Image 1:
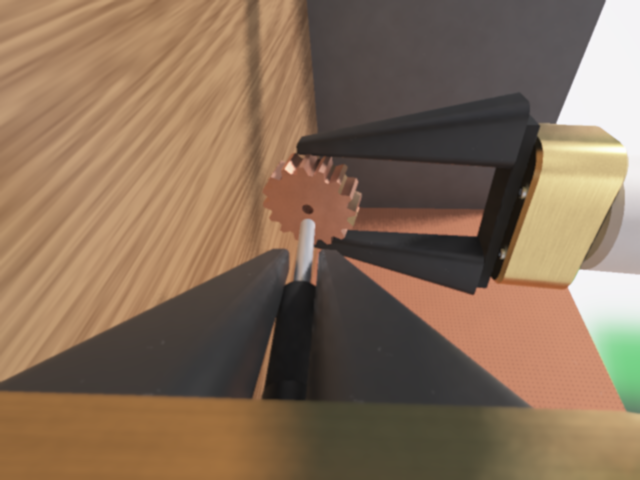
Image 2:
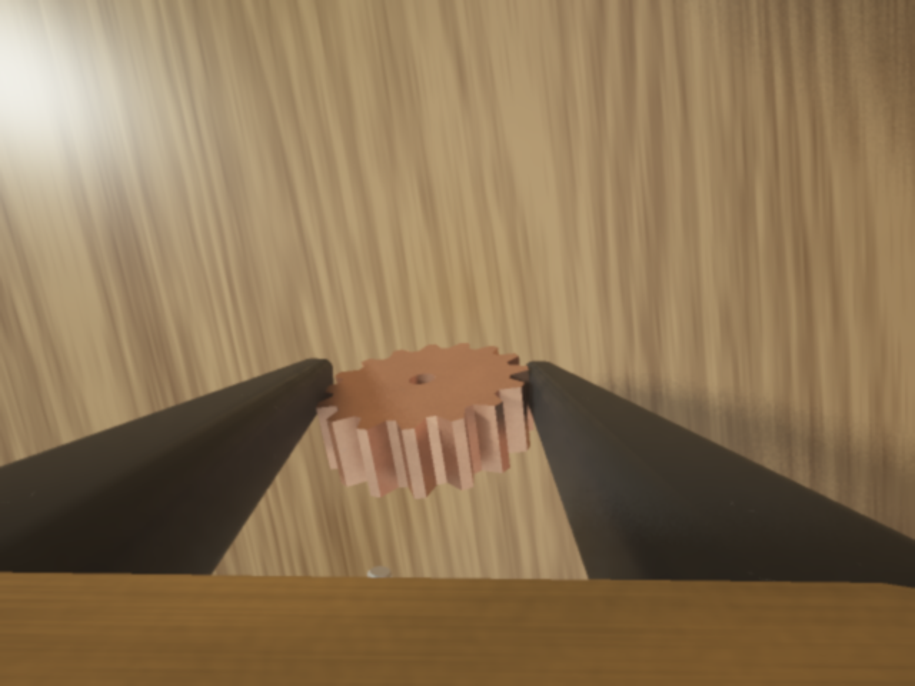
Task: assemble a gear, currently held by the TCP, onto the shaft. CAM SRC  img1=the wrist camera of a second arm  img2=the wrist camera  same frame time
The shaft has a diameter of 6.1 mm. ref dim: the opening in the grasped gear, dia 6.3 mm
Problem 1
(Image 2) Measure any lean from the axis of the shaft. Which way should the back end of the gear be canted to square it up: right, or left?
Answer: It should be canted right.
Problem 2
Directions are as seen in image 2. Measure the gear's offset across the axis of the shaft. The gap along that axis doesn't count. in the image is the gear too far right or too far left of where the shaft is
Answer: too far right
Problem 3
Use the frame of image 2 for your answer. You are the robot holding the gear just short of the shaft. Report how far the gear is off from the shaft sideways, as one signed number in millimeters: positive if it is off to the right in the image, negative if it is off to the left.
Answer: +11.1 mm
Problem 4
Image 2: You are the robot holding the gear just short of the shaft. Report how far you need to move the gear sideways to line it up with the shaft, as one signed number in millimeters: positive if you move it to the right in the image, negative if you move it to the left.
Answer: -11.1 mm
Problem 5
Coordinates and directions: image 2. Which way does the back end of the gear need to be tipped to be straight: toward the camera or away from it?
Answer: The back end needs to be tipped away from the camera.
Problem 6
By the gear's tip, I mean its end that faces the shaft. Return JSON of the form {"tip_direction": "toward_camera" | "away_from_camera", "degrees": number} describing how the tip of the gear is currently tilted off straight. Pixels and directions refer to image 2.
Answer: {"tip_direction": "away_from_camera", "degrees": 14}
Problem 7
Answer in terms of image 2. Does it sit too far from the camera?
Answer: Yes.
